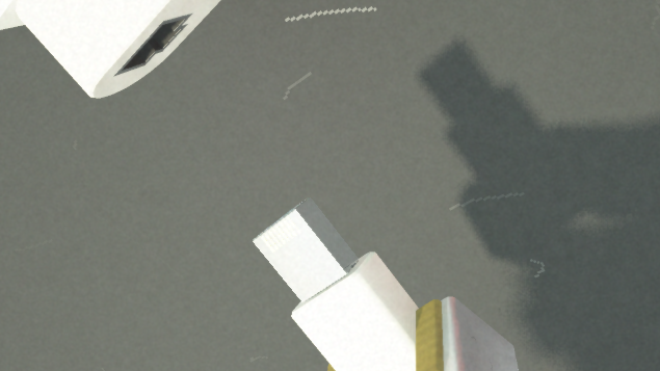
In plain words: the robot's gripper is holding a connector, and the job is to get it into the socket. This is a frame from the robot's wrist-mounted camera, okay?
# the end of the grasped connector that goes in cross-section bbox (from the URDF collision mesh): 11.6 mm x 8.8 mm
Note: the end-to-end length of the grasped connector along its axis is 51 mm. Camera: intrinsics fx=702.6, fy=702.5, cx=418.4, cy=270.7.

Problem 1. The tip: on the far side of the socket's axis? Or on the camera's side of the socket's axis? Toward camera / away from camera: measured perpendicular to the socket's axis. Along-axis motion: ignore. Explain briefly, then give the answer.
Tip at (280, 218), socket at (153, 44)
Gap along the axis ≈ 35.6 mm
Pushed straight in, it lands at (143, 59)
Its miss has a component of 5.6 px away from the camera
Scale that way ≈ 1.47 px/mm
Offset = 5.6 / 1.47 = 3.8 mm
Answer: Far side
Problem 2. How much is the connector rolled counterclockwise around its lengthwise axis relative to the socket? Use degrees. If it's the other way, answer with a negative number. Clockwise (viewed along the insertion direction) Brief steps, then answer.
Across its tip, its midline runs from (259, 233) to (302, 202)
Matched to the socket, that would run from (260, 233) to (302, 202)
So it's rolled about 0°
Answer: 0
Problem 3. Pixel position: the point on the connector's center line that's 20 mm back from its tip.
(347, 302)
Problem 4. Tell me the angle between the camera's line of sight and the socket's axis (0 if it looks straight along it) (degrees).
77
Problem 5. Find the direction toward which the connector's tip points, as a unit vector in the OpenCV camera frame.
[-0.59, -0.78, -0.20]
